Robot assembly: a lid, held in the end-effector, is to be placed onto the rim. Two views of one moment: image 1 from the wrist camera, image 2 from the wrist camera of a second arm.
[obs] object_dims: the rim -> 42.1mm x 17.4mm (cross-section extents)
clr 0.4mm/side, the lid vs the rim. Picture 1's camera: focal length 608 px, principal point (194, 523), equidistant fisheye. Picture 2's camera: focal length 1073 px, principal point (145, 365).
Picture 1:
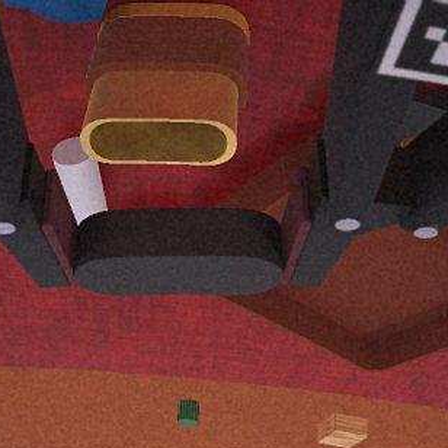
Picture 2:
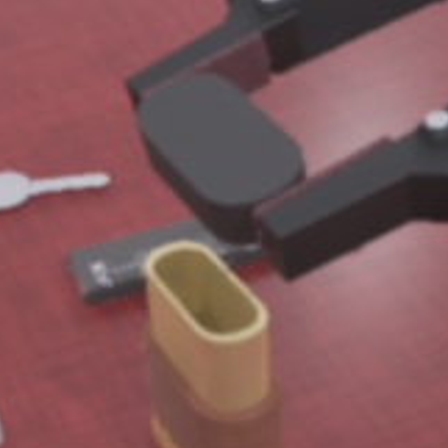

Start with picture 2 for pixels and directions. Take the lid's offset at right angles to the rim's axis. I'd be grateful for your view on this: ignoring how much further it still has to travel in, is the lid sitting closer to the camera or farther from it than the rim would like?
closer

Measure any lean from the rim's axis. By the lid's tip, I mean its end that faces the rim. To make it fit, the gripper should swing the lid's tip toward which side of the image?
Left

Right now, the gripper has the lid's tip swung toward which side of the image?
Right

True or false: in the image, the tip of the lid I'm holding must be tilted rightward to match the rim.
False

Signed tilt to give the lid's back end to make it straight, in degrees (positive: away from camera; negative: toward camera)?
+8°

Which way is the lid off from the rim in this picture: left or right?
right
